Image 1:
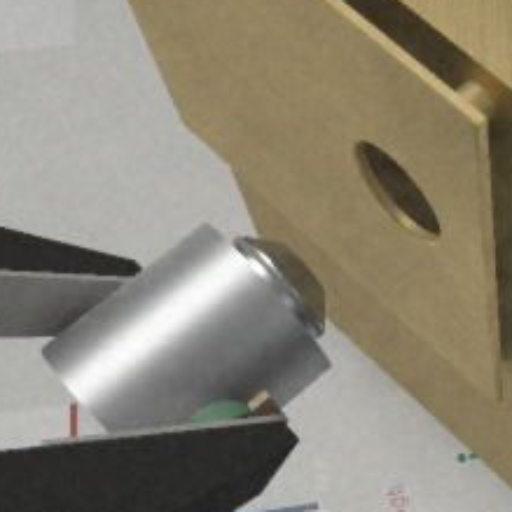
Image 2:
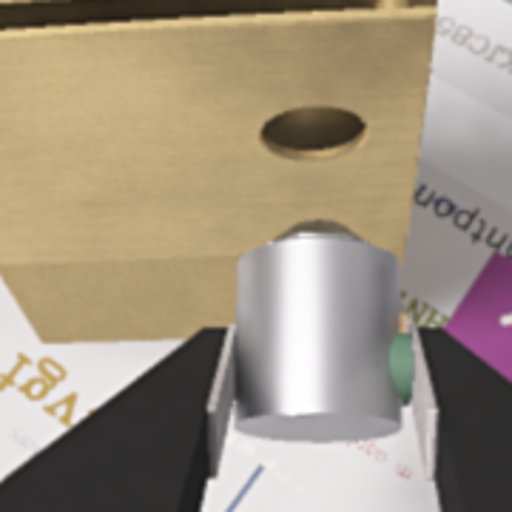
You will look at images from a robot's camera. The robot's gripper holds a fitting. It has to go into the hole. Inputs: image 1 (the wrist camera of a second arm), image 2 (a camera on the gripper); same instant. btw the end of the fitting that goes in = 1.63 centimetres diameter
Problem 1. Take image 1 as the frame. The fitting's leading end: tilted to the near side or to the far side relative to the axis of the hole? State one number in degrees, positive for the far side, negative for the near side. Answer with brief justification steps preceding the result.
If it were straight, the fitting would be seen about 77° from end-on
It's seen about 83° from end-on
Its rear end leans 83 - 77 = 6° to the far side, so its leading end points to the near side
=> -6
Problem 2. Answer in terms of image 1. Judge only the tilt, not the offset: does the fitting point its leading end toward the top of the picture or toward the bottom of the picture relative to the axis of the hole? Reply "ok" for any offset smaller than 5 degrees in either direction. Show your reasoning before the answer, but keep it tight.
Leading end at (303, 268)
30 mm back along its center line: (114, 420)
If it were straight, that would be at (113, 420)
The difference has a component of 1.0 px toward the bottom of the picture
At about 8.41 px/mm, that's 1.0 / 8.41 = 0.1 mm
Its rear end leans asin(0.1 / 30) = 0° that way
=> ok
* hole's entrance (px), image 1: (396, 194)
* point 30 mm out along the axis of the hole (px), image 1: (220, 334)
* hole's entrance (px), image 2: (313, 134)
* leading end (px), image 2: (319, 229)
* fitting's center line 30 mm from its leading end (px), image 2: (317, 426)
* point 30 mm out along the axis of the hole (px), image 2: (323, 313)
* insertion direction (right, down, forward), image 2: [-0.01, -0.89, 0.45]
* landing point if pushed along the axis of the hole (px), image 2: (313, 134)
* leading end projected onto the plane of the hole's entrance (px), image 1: (396, 193)
